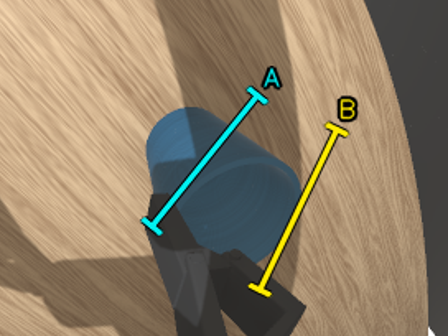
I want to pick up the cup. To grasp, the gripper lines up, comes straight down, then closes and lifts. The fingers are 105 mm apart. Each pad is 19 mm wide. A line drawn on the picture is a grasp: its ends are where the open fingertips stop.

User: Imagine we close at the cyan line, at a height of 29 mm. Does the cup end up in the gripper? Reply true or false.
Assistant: true
